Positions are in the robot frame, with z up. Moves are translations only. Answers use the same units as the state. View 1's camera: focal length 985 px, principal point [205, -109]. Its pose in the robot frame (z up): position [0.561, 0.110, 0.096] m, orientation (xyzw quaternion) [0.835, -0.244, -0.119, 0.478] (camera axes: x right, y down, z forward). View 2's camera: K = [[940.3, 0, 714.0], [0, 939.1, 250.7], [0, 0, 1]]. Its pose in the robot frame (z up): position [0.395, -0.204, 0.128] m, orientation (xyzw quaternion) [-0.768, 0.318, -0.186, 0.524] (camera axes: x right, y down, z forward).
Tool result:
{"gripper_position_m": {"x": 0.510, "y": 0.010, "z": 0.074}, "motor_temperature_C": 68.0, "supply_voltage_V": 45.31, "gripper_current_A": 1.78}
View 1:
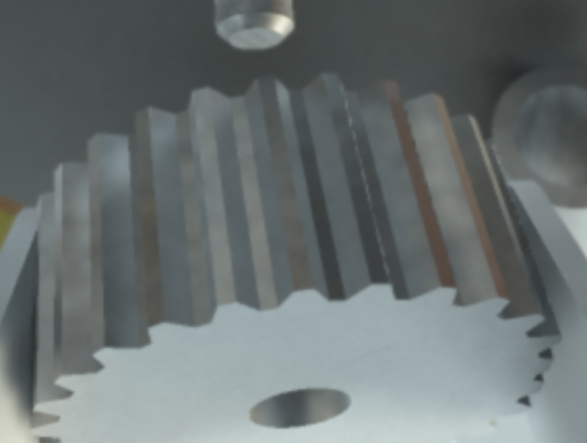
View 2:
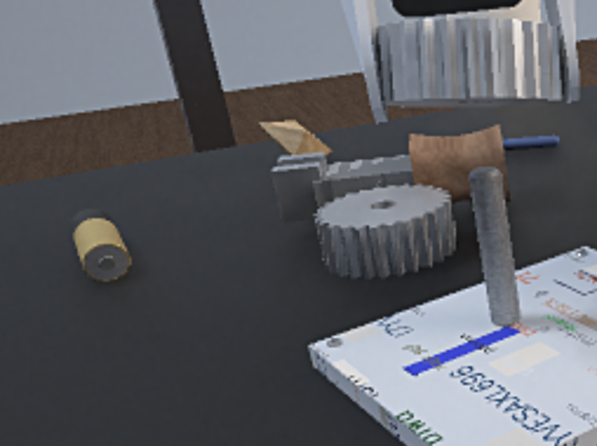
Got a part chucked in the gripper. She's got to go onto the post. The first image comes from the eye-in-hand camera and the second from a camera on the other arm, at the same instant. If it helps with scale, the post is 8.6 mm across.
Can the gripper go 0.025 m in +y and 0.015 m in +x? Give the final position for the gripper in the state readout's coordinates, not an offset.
{"x": 0.525, "y": 0.035, "z": 0.074}

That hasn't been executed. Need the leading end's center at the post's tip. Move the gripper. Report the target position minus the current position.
{"x": 0.000, "y": 0.001, "z": -0.019}
